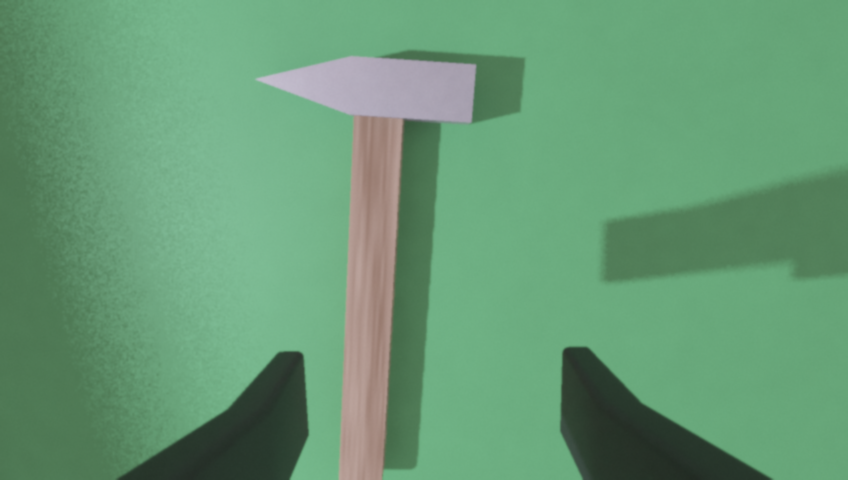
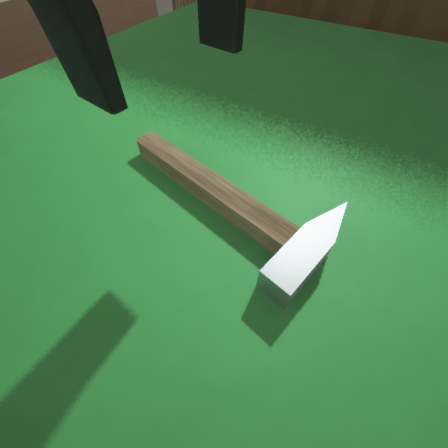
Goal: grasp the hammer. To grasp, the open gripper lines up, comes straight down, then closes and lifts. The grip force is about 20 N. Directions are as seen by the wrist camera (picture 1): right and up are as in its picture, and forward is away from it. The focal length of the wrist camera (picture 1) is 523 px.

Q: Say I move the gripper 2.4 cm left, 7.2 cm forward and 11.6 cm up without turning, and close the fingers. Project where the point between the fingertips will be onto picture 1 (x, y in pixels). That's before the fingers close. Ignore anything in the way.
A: [366, 30]

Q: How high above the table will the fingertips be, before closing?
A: 0.8 cm

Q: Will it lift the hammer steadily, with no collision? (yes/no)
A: no
